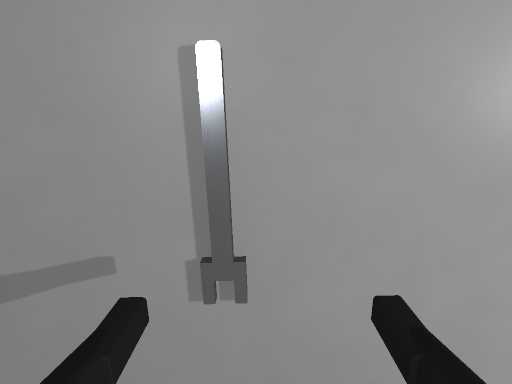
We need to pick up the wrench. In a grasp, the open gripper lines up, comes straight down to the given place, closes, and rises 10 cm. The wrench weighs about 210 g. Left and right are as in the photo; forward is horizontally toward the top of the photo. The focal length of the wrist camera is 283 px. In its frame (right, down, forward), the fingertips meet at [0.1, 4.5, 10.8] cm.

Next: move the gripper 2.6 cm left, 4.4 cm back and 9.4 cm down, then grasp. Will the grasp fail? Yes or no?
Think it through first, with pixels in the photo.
Open fingertips: [166, 277] and [281, 276]
Their height above the table: 0.6 cm
Way in: clear.
The fingers overlap it by 0.3 cm from their tips.
Width at the pads: 3.2 cm
Once gripped, the pads press on it head-on.
Weight: about 210 g
Center of mass: [219, 198], 6.1 cm horizontally from the middle of where it's gripped
The pads can hold that.
Answer: No

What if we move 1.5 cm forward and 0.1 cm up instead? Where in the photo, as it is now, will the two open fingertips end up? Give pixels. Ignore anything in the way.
[145, 274] and [377, 272]

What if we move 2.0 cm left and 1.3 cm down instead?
[112, 289] and [311, 287]
